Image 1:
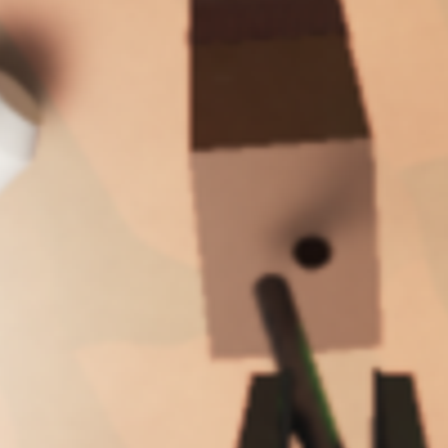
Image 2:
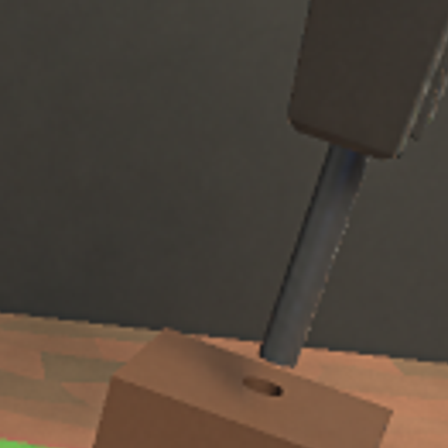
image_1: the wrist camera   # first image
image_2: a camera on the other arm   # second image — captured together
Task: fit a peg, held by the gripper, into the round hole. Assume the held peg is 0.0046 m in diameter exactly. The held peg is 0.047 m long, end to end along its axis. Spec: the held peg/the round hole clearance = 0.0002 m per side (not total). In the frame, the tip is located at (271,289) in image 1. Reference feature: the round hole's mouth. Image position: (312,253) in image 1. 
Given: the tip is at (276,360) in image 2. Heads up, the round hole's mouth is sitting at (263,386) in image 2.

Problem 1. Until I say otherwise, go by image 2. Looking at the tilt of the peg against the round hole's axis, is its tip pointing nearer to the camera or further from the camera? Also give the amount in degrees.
nearer, 7 degrees
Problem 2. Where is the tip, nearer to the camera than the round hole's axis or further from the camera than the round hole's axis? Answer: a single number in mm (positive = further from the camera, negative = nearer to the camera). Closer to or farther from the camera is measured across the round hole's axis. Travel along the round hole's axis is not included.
-5.5
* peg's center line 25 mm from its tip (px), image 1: (311,415)
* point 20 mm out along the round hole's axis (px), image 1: (325,347)
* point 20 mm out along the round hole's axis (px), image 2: (317,220)
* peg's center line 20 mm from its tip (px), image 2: (338,183)
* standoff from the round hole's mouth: 5.3 mm
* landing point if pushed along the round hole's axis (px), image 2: (262,403)
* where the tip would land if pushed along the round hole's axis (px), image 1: (268,265)
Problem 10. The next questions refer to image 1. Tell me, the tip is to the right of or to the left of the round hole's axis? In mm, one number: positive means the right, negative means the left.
-5.4
